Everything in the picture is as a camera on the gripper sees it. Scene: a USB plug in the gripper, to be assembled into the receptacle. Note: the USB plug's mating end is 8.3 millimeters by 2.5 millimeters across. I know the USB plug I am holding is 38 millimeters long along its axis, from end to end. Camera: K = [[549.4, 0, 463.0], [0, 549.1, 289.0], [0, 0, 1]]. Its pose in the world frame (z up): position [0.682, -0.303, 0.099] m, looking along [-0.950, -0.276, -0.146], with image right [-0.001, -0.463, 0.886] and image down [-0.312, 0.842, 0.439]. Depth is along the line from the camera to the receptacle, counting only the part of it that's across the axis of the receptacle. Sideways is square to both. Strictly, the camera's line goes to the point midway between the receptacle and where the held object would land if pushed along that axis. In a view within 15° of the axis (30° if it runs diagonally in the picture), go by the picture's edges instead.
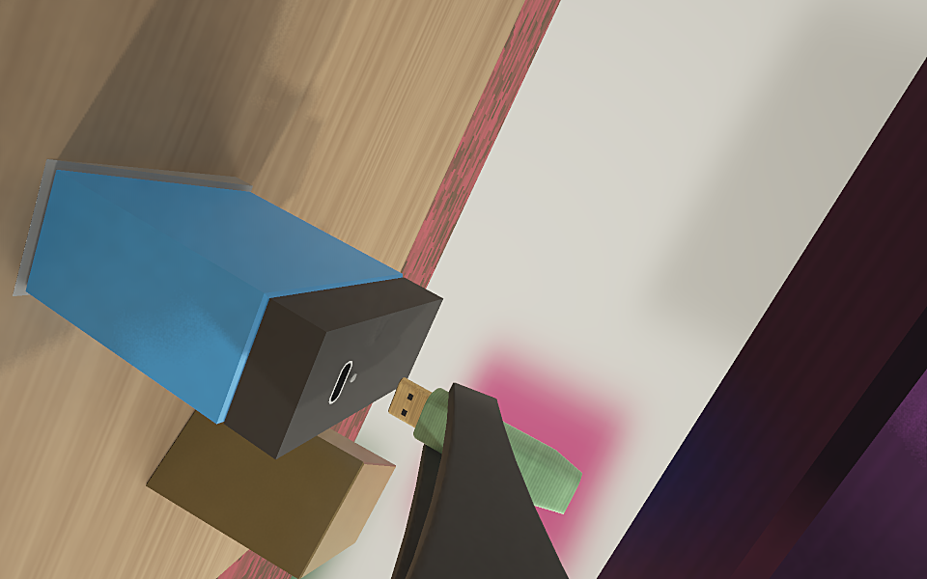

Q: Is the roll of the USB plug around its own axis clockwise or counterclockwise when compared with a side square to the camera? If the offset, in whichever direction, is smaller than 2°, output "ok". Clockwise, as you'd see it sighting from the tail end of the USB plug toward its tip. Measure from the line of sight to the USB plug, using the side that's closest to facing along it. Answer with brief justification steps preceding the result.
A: Across its tip, its midline runs from (389, 412) to (402, 377)
Square to the camera, that would run from (385, 413) to (405, 376)
So it's rolled about 29° counterclockwise
=> Counterclockwise
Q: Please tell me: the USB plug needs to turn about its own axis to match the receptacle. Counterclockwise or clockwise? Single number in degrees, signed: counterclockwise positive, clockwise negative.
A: -3
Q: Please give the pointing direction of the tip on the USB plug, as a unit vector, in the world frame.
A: [-0.10, -0.02, -0.99]
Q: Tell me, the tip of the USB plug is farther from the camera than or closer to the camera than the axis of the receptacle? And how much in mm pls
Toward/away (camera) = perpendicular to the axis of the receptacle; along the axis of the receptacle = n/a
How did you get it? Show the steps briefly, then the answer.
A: Tip at (395, 394), receptacle at (340, 382)
Gap along the axis ≈ 10.0 mm
Pushed straight in, it lands at (355, 370)
Its miss has a component of 5.7 px farther from the camera
Scale that way ≈ 1.76 px/mm
Offset = 5.7 / 1.76 = 3.2 mm
=> 3.2 mm farther
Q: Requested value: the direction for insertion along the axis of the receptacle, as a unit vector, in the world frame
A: [-0.10, -0.06, -0.99]
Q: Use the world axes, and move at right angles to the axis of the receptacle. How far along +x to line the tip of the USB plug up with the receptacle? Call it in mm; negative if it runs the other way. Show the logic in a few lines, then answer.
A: Move down in the image ≈ 3.5 mm, along [-0.03, 1.00, -0.05]
Move farther from the camera ≈ -3.2 mm, along [-0.99, -0.03, 0.10]
x: 3.5 × -0.03 + -3.2 × -0.99 = 3.1 mm
=> 3.1
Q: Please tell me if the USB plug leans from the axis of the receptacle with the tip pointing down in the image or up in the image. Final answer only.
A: Down
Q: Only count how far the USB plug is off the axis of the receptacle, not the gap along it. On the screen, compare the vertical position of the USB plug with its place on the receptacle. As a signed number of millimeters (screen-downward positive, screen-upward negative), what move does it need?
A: +3.5 mm
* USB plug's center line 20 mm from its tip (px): (484, 444)
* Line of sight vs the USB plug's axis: 75°
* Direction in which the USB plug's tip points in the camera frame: [-0.87, -0.42, 0.24]
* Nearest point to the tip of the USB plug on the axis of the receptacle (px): (382, 408)
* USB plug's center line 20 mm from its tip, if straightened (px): (482, 447)
